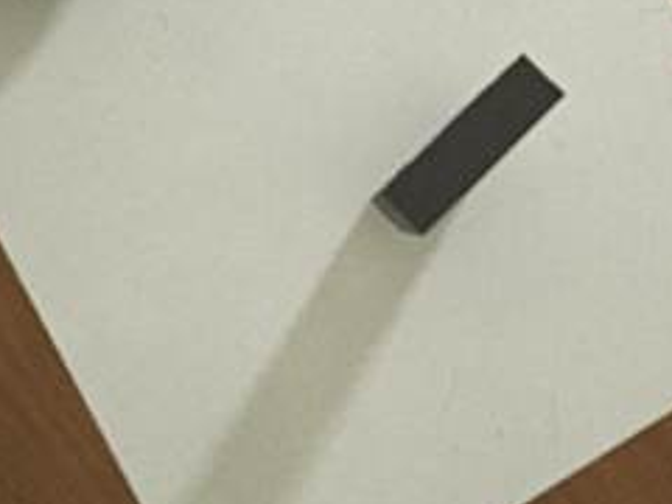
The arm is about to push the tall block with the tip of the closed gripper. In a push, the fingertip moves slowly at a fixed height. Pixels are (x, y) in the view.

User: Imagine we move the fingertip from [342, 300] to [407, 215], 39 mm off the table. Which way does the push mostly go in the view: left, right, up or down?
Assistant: up

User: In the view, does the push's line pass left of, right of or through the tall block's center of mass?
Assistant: Through it

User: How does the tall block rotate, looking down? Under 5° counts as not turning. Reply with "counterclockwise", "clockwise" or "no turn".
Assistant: no turn
